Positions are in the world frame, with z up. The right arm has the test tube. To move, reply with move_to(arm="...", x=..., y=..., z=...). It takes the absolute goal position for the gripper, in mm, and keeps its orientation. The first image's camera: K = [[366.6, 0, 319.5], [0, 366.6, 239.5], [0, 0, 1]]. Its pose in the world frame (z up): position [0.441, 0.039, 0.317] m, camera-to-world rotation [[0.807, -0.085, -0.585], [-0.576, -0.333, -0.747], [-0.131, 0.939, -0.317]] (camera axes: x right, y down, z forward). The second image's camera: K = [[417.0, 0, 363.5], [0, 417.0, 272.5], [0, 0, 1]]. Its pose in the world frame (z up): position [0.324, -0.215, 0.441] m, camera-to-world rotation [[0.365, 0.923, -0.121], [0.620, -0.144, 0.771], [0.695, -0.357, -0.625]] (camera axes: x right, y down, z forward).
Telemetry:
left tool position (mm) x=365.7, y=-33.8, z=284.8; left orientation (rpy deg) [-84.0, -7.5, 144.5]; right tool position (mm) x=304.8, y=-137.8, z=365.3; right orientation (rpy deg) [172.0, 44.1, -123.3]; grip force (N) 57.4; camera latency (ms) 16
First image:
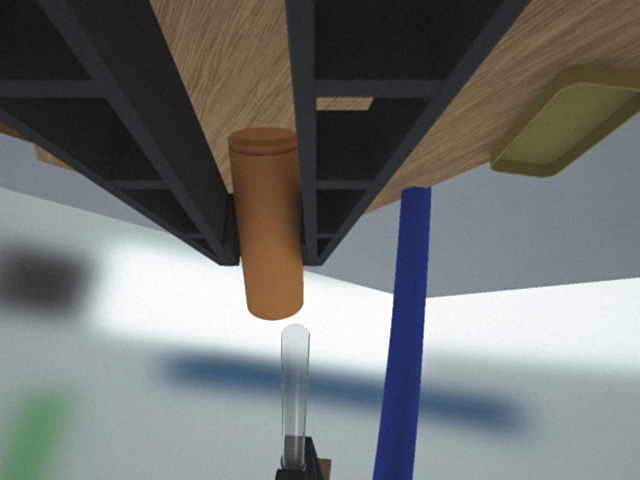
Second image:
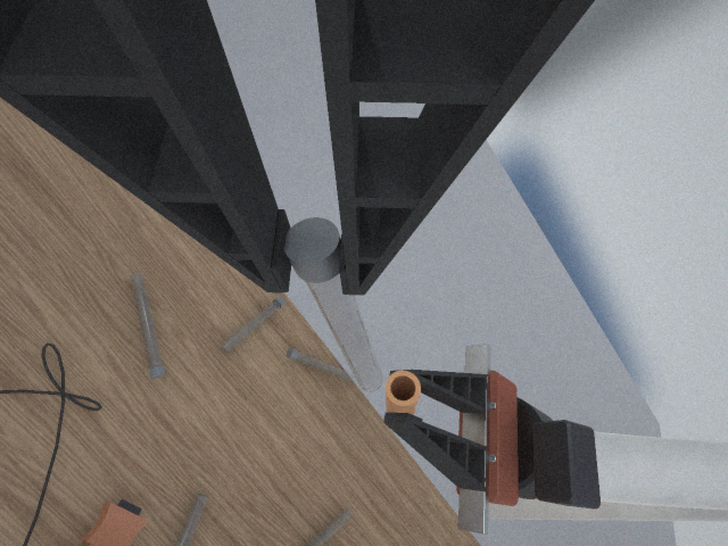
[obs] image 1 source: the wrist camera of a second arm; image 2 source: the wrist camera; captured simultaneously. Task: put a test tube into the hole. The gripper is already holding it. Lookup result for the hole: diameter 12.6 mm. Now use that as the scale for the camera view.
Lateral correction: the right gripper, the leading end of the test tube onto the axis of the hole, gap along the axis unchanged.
move_to(arm="right", x=308.2, y=-127.5, z=376.7)
